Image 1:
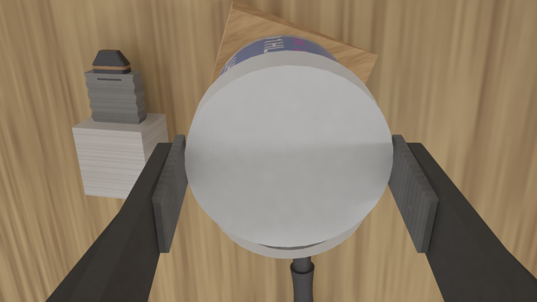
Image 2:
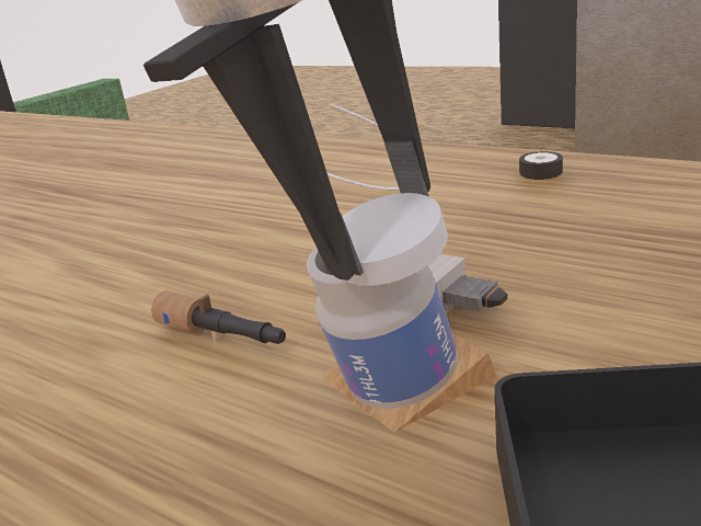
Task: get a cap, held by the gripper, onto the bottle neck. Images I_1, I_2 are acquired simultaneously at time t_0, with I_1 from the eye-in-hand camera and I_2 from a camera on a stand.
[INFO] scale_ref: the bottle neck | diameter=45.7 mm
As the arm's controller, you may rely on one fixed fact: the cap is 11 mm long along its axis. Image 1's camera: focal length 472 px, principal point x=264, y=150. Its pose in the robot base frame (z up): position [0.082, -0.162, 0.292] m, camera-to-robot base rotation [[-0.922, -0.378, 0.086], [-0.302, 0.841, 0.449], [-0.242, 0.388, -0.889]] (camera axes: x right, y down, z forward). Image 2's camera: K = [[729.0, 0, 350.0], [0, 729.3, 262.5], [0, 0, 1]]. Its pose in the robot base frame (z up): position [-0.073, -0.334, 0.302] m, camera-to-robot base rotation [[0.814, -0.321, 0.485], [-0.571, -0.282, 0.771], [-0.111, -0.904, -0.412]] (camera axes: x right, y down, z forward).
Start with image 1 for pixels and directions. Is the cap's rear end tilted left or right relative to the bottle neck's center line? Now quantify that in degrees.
0°
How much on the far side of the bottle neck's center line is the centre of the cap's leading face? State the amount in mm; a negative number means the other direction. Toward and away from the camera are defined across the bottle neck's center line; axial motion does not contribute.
-17.0
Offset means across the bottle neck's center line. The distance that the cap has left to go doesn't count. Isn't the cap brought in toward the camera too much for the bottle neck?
Yes
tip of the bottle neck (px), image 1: x=290, y=196
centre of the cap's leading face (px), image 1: x=286, y=143
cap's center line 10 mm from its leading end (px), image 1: x=288, y=162
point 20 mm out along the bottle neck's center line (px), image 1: x=294, y=243
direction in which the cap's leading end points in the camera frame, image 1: [0.00, -0.47, 0.88]
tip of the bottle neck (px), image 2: x=356, y=248
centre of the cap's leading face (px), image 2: x=389, y=248
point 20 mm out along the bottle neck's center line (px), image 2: x=341, y=209
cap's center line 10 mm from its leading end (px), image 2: x=382, y=228
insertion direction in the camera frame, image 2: [0.31, 0.79, 0.52]
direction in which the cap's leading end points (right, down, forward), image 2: [0.31, 0.79, 0.52]
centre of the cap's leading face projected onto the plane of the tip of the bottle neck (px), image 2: x=390, y=250
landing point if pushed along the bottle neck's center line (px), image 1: x=286, y=142
